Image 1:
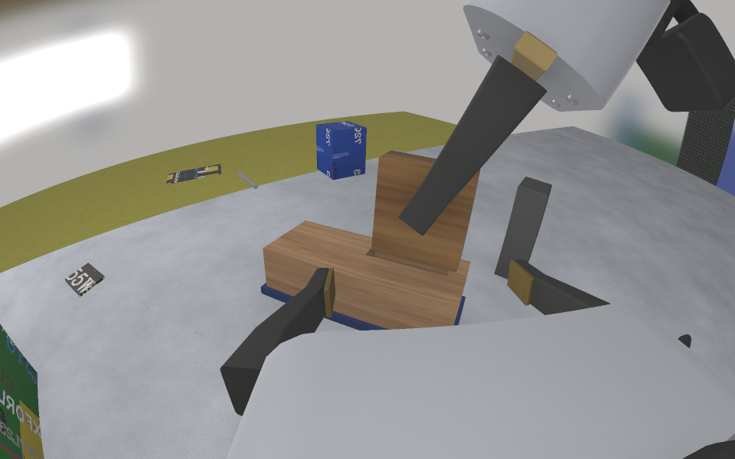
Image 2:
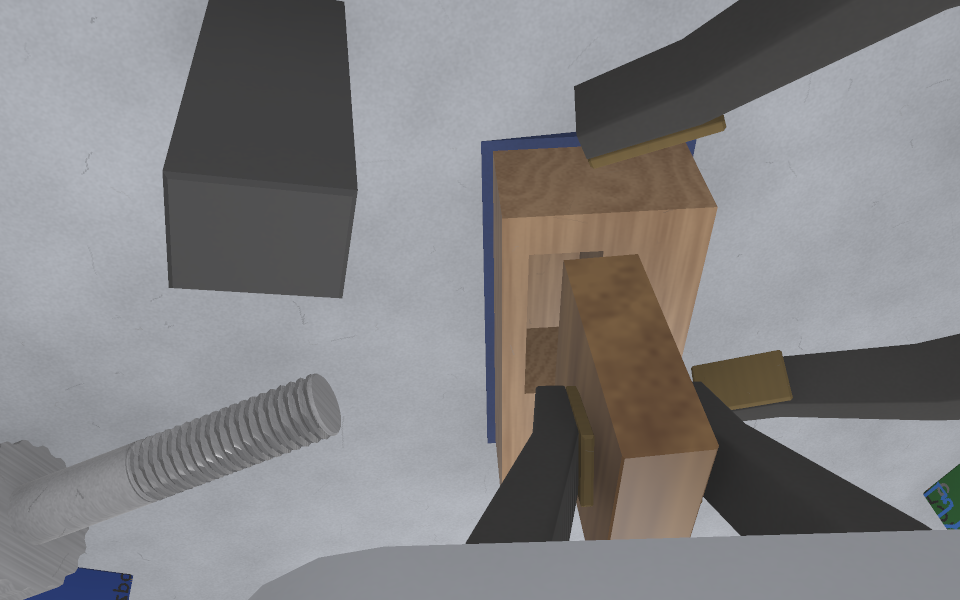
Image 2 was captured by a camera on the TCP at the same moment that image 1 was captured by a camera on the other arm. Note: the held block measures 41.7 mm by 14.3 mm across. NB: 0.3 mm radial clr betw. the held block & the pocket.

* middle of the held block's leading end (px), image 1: [416, 253]
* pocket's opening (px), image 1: [409, 258]
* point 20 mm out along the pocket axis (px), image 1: [414, 222]
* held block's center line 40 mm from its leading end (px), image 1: [429, 174]
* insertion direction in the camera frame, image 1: [-0.07, 0.90, 0.43]
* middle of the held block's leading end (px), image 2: [591, 334]
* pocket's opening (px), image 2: [560, 328]
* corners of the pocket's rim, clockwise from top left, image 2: [528, 255], [603, 250], [587, 390], [524, 393]
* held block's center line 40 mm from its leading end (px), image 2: [643, 501]
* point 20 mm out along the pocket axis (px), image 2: [574, 399]
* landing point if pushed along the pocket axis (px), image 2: [586, 312]
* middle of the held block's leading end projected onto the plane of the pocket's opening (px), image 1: [414, 265]
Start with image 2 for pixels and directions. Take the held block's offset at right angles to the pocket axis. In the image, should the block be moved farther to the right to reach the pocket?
No
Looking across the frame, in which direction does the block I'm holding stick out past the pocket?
To the right.
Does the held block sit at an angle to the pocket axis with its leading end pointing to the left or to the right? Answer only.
left
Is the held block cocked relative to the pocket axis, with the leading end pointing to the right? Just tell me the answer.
no
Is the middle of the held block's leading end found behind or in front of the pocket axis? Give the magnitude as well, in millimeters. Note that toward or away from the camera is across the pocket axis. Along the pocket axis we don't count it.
in front, 3.2 mm
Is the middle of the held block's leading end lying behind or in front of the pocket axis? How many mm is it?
in front, 3.2 mm
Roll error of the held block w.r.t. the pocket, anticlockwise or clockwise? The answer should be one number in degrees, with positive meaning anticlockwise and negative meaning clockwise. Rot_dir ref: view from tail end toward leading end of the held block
0.0
